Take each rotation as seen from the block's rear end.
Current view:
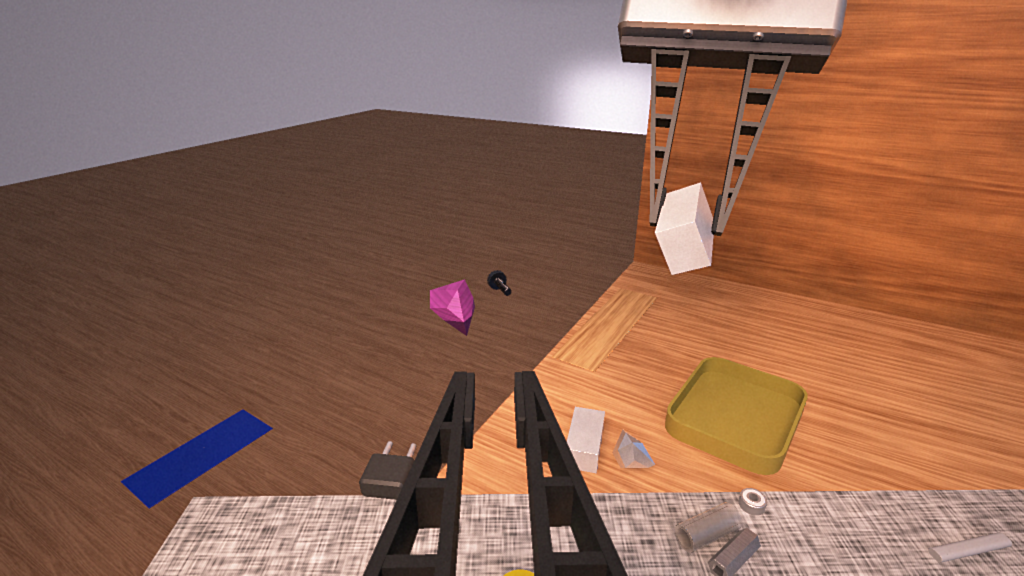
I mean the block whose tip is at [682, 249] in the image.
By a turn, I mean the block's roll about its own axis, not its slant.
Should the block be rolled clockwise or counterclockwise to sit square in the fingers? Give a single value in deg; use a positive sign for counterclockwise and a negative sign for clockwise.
+28

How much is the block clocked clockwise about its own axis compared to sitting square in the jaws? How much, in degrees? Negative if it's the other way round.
+28
